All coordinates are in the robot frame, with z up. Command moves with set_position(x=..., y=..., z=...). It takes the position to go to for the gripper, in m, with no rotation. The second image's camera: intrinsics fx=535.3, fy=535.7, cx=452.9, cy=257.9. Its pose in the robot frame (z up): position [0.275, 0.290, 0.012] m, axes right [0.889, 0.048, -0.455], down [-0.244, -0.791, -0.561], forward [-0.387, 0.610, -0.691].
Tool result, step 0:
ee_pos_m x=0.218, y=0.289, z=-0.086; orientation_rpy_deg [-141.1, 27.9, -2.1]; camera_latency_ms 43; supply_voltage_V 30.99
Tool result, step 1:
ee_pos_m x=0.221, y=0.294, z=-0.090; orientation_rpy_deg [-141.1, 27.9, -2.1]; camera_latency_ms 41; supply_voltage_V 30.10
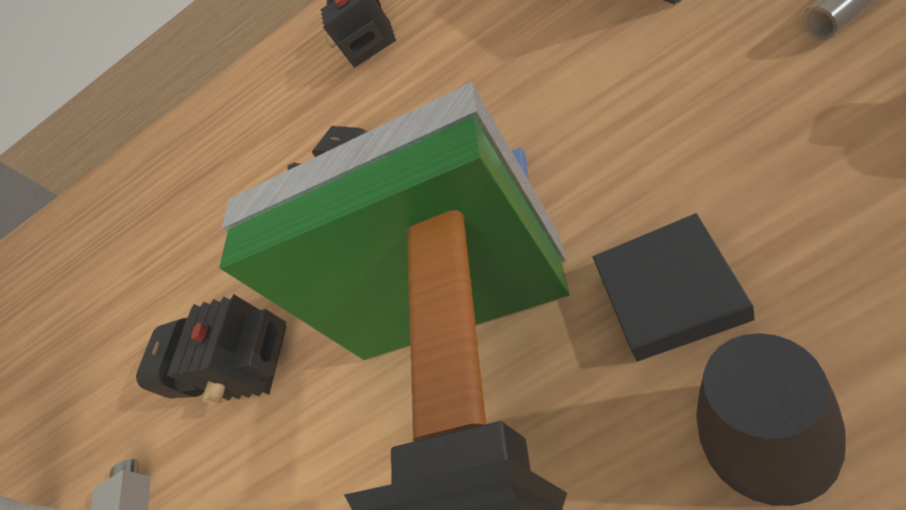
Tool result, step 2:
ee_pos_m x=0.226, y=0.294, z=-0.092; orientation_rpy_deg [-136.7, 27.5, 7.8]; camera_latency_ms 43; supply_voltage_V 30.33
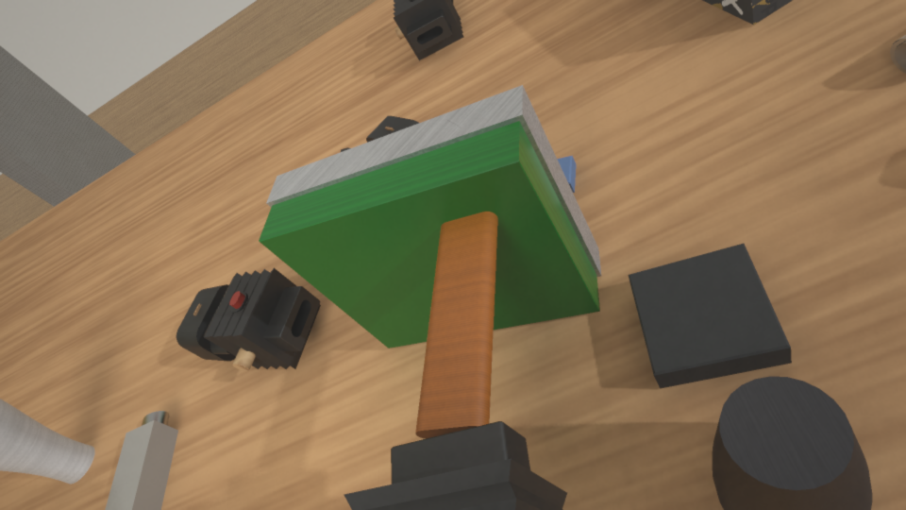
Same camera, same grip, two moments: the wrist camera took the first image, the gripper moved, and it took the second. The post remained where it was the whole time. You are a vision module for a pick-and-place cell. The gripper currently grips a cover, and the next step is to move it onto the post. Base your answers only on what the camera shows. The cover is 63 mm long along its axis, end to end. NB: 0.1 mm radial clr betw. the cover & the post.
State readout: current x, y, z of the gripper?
x=0.226, y=0.294, z=-0.092
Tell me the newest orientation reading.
[-136.7, 27.5, 7.8]
